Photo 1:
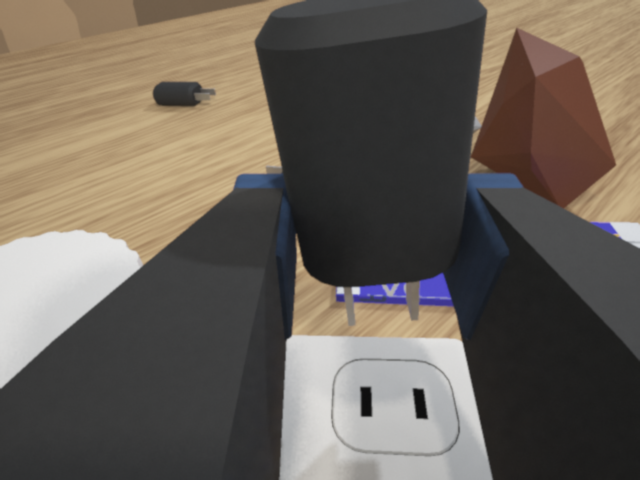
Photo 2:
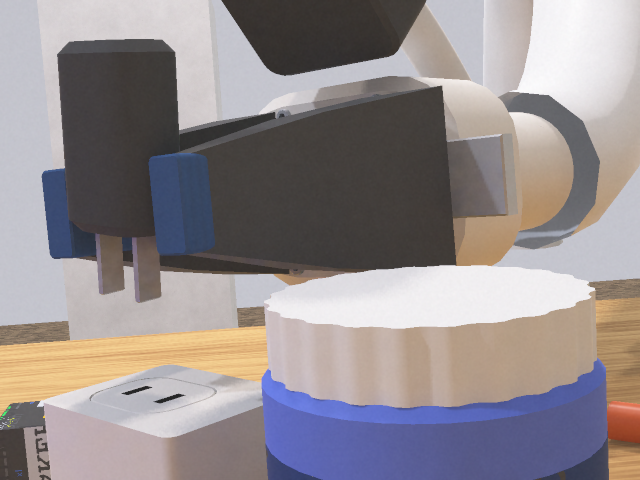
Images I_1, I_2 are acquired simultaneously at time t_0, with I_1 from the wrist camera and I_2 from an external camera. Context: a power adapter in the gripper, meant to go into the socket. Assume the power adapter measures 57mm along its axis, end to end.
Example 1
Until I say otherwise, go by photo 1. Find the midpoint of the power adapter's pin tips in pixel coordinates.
(381, 312)
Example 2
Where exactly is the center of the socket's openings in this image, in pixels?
(392, 402)
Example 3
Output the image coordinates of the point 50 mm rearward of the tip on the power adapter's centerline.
(367, 60)
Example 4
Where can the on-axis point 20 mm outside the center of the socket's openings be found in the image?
(398, 353)
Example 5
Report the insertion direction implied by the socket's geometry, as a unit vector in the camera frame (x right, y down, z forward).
[0.06, 0.77, 0.64]
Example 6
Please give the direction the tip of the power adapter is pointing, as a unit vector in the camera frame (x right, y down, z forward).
[0.13, 0.77, 0.62]
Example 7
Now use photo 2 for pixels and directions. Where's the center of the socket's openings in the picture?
(153, 394)
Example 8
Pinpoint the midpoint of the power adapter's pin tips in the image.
(130, 296)
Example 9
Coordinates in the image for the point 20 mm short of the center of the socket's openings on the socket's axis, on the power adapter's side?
(145, 312)
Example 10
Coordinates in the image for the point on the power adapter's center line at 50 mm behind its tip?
(117, 73)
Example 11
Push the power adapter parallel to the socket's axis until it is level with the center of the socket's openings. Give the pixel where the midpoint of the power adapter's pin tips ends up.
(139, 403)
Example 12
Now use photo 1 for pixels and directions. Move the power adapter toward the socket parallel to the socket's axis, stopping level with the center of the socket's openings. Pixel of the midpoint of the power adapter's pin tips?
(377, 377)
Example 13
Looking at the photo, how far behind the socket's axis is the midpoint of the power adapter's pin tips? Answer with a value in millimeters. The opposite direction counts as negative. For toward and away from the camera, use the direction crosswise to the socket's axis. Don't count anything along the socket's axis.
+5.9
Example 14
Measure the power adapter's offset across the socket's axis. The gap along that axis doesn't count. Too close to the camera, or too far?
Too far.
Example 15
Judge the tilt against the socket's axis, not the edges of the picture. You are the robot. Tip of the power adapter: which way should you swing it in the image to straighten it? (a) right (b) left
b
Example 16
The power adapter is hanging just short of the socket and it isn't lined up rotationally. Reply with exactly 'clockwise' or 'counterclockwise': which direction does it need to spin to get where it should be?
clockwise
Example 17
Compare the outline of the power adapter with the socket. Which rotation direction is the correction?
Clockwise
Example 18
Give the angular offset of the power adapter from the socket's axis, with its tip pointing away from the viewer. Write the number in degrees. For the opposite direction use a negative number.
-0.3
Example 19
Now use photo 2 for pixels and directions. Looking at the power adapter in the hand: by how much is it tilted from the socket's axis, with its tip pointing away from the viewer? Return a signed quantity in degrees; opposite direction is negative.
+4.1
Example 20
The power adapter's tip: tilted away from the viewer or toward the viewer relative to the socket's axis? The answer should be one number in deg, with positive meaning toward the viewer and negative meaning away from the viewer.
-4.1
